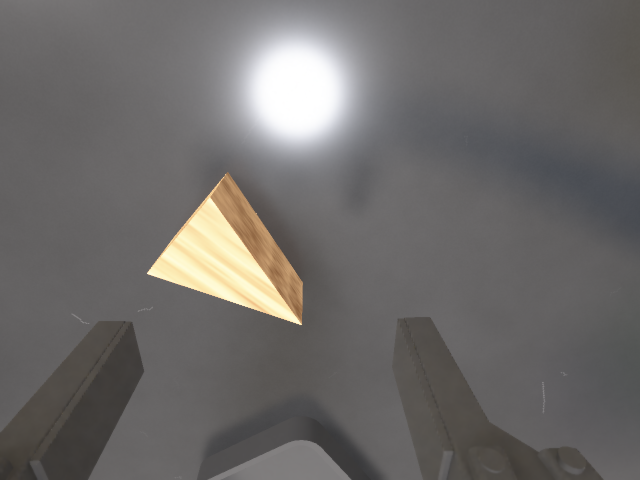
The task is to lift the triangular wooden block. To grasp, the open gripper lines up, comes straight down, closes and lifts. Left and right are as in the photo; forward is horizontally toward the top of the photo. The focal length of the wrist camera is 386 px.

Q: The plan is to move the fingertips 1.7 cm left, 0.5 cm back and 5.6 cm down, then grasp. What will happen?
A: It's held firmly, and lifts cleanly.

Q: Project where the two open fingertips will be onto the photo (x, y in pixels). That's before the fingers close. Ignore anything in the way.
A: [151, 270] and [329, 268]

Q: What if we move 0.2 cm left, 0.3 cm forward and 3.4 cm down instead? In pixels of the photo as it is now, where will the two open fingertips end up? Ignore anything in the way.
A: [166, 279] and [371, 277]

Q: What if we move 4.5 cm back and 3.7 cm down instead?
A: [192, 369] and [369, 367]

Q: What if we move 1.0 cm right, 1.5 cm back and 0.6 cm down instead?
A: [185, 369] and [417, 365]

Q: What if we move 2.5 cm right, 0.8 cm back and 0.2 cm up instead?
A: [222, 369] and [471, 365]

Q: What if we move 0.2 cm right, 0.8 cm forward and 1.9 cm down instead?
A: [161, 291] and [389, 288]

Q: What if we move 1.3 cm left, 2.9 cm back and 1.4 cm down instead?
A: [134, 384] and [346, 380]

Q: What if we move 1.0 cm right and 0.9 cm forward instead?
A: [168, 323] and [430, 319]
